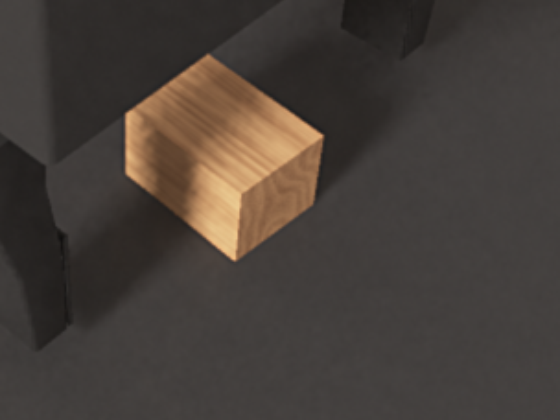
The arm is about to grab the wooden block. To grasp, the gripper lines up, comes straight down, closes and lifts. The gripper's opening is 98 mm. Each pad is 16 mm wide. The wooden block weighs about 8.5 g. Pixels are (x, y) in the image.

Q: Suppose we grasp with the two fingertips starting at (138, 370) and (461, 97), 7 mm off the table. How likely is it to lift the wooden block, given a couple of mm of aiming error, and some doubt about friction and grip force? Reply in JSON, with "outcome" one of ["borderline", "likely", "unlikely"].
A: {"outcome": "borderline"}
